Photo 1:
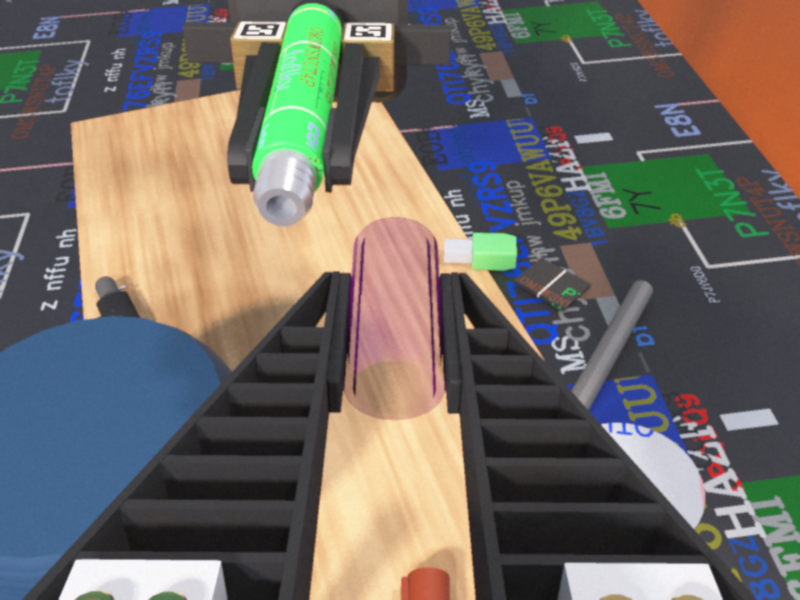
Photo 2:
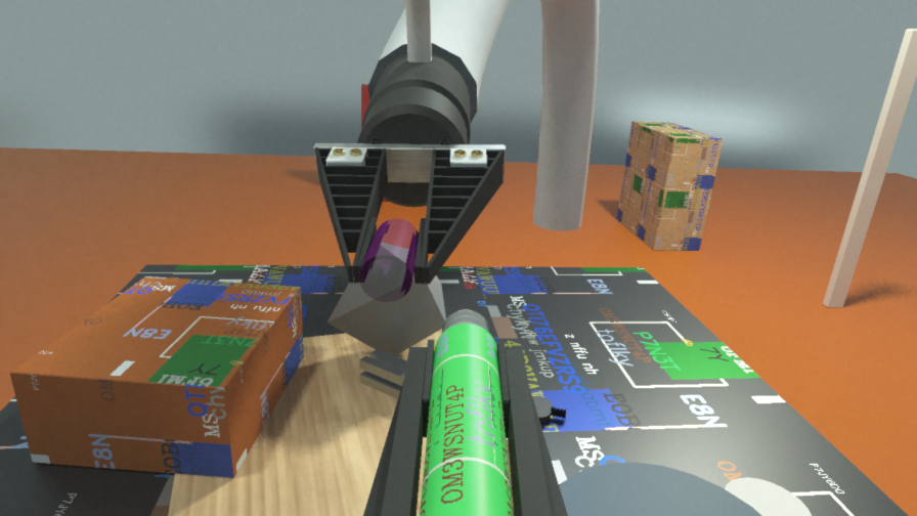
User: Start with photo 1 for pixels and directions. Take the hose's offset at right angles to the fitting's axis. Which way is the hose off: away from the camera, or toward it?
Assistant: toward

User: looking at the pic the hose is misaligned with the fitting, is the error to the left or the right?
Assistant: to the right

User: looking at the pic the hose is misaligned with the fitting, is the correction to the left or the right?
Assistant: to the left
